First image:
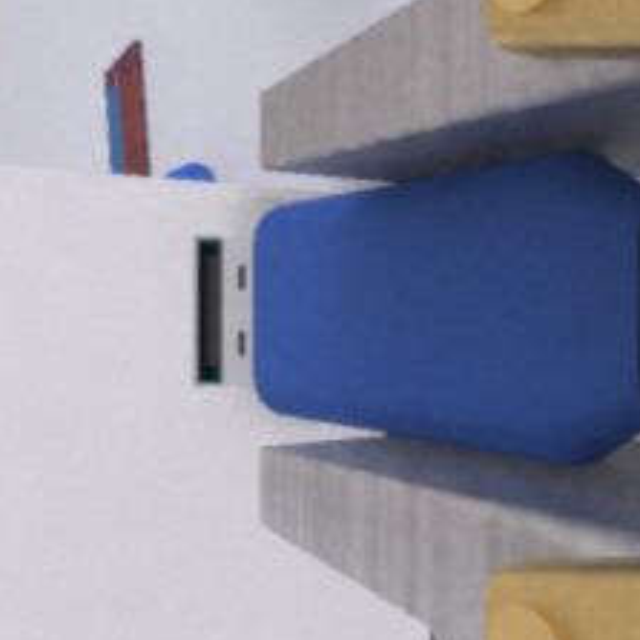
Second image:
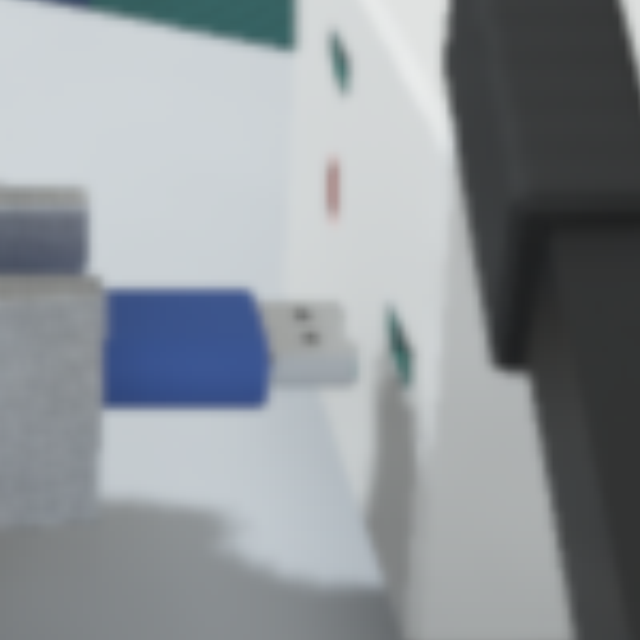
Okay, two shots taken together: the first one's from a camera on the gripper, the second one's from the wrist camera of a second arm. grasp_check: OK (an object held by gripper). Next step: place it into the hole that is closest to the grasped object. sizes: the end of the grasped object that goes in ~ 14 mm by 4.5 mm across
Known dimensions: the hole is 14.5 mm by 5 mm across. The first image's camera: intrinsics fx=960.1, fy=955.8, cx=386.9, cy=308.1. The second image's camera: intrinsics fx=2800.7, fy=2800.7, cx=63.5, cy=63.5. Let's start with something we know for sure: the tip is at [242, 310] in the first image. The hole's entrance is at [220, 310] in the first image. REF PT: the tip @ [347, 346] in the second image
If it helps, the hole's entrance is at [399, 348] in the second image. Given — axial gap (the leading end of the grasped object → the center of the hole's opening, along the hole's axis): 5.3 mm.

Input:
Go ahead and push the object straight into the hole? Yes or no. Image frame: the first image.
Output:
Yes. It's lined up and straight, so guide it straight in.
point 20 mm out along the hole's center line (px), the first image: [324, 311]
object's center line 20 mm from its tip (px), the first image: [357, 309]
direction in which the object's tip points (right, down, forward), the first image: [-0.58, 0.01, 0.81]
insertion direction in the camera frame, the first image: [-0.58, 0.00, 0.81]
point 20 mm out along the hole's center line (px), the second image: [202, 348]
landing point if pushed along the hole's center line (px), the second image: [400, 346]
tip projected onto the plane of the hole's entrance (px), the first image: [218, 310]
